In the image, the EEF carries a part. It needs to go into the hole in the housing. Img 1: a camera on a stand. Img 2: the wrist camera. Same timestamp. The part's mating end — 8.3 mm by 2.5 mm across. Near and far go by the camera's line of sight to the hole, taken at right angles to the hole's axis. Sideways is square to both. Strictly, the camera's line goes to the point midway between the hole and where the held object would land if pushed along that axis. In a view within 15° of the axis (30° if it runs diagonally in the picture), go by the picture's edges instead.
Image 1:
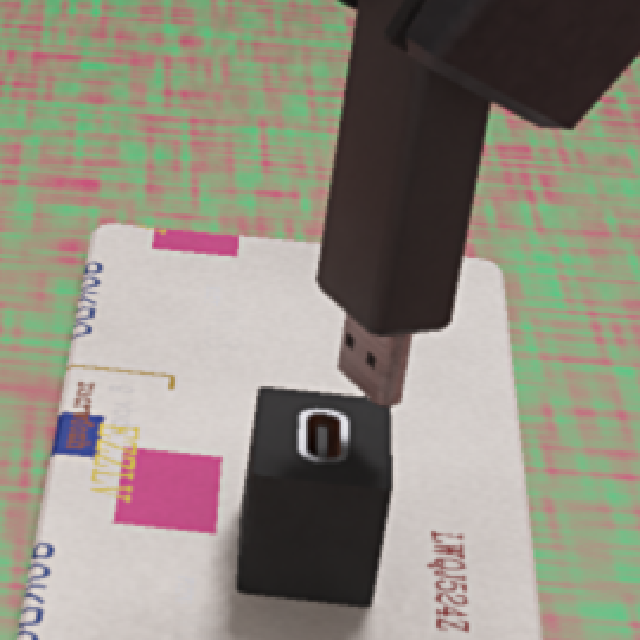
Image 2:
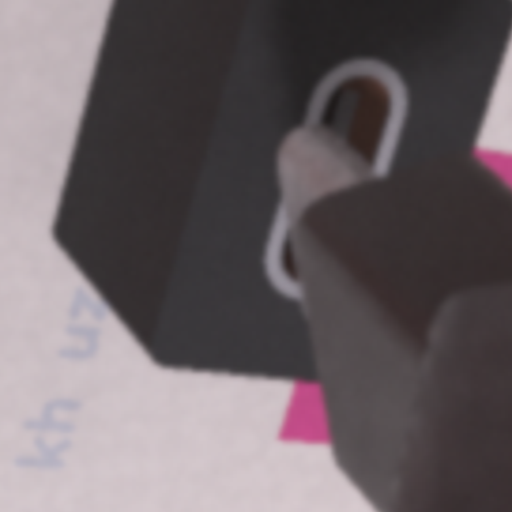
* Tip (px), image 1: (368, 386)
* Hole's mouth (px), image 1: (323, 436)
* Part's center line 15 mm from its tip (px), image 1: (397, 212)
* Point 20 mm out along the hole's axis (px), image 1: (360, 206)
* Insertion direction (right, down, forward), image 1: [-0.02, 0.85, 0.53]
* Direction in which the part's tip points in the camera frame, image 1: [-0.02, 0.85, 0.53]
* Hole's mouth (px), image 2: (335, 181)
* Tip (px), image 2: (319, 226)
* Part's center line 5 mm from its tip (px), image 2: (377, 285)
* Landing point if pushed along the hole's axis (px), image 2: (267, 172)
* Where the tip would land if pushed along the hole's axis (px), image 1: (359, 439)

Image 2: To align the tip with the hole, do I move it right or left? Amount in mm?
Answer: 1.6 mm right

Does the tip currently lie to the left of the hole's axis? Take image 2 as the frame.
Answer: Yes

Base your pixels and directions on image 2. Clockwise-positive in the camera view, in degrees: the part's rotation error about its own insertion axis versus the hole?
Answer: -27°

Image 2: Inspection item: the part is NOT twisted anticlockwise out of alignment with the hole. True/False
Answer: False

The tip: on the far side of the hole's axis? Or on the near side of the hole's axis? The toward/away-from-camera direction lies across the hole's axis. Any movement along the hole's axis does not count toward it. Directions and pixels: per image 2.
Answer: Near side

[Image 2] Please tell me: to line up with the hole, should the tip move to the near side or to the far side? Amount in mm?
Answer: 2.4 mm to the far side

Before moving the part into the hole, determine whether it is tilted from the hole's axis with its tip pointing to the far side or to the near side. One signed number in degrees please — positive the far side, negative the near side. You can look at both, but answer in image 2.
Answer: 0

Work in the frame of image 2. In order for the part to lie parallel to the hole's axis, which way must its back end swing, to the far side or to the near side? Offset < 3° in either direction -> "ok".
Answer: ok
